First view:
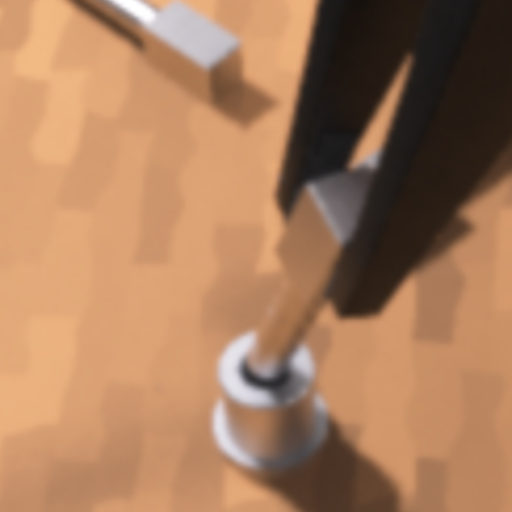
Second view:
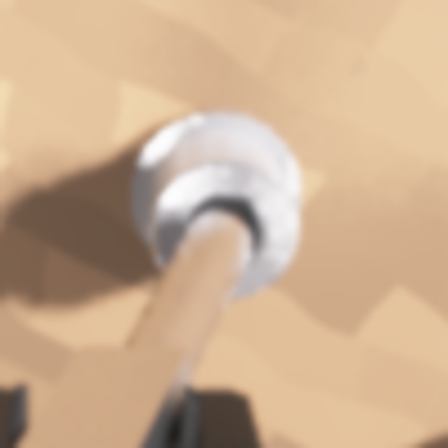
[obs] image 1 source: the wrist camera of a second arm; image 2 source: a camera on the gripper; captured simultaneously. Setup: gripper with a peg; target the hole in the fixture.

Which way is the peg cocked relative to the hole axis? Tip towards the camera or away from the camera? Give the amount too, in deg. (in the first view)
Away, 12°
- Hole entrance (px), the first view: x=266, y=367
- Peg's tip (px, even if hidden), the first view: x=267, y=360
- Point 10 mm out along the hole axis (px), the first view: x=263, y=333
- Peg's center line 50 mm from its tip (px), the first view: x=348, y=216
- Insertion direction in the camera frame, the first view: [0.02, 0.55, 0.84]
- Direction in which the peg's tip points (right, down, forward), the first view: [-0.27, 0.37, 0.89]
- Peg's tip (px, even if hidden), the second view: x=220, y=240
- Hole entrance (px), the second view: x=224, y=232
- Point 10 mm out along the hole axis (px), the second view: x=230, y=257
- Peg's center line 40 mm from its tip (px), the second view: x=123, y=428
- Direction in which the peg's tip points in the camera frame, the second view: [0.31, -0.29, 0.91]
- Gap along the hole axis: 3.2 mm
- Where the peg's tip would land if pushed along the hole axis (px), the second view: x=218, y=233
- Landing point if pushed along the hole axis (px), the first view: x=268, y=370

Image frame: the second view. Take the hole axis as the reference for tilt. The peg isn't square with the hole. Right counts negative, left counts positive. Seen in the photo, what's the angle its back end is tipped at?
18°

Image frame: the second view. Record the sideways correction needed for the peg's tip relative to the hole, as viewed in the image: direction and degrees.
Left, 18°
